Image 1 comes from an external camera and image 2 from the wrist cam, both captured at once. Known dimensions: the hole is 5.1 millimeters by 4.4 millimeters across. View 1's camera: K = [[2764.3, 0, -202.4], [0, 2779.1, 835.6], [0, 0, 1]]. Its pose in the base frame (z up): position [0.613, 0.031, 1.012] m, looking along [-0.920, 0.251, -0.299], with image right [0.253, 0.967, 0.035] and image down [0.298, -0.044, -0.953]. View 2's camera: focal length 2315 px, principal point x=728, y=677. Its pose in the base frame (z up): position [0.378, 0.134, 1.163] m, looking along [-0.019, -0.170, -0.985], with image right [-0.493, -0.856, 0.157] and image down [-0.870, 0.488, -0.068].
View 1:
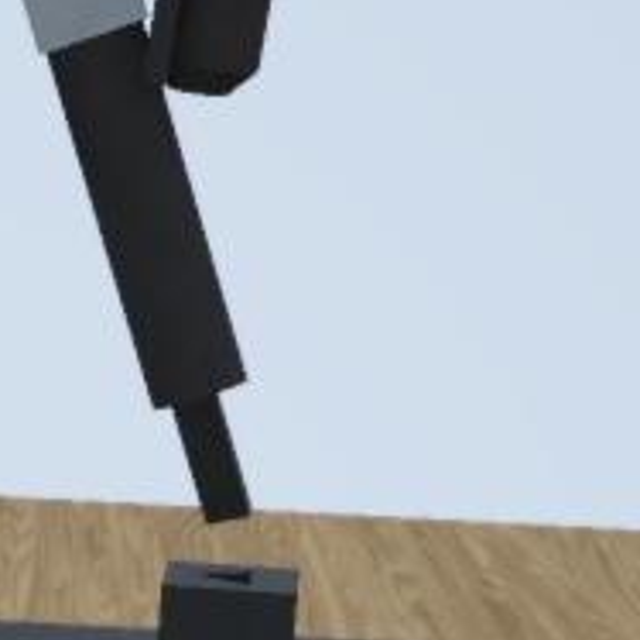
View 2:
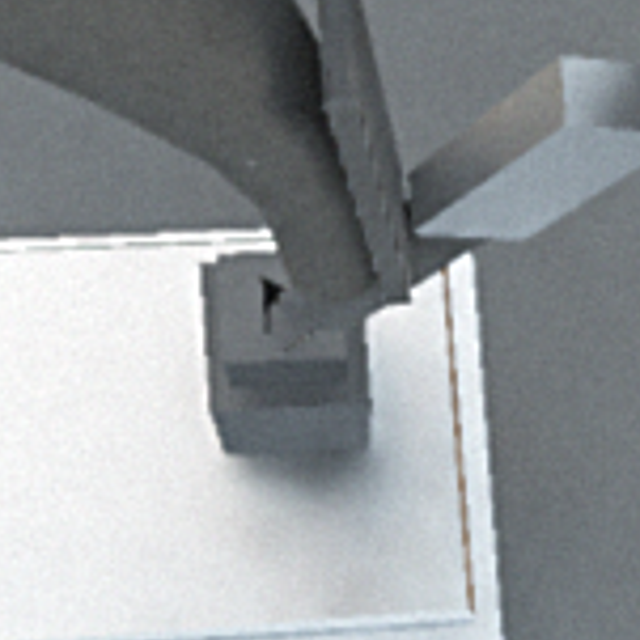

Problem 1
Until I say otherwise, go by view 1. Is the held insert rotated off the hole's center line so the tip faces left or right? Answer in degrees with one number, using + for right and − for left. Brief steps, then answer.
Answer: Tip at x=236, y=516
30 mm back along its center line: x=123, y=136
If it were straight, that would be at x=269, y=115
The difference has a component of 143.7 px left
At about 13.49 px/mm, that's 143.7 / 13.49 = 10.7 mm
Its rear end leans asin(10.7 / 30) = 21° that way, so its tip points right
=> 21
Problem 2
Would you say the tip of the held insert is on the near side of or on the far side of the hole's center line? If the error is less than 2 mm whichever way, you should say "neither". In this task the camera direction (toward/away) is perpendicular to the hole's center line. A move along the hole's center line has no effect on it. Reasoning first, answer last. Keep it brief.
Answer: View 1: tip at x=236, y=516, hole at x=231, y=577
View 2: tip at x=283, y=334, hole at x=281, y=304
Let g be the gap along the axis, d the offset away from view 1's camera, and s the offset to the right in view 1
s ≈ 0.0 mm
In view 1 it looks 4.7 mm out along the axis: 0.98 g + 0.2 d = 4.7
In view 2 it looks -2.4 mm out along the axis: 0.23 g - 0.97 d + 0.05 s = -2.4
Solving: g = 4.1 mm, d = 3.4 mm
=> Far side
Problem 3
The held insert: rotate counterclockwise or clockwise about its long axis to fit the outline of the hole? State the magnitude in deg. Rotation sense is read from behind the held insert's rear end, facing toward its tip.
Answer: 0 degrees
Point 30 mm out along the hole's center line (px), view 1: x=264, y=174
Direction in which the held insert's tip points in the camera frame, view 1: [0.32, 0.92, 0.23]
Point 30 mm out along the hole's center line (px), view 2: x=267, y=208
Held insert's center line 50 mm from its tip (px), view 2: x=544, y=153
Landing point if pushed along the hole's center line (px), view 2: x=285, y=345
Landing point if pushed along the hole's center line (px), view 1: x=232, y=568
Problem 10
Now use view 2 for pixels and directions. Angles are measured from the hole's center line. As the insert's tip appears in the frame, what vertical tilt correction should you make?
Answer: Tip tilted up
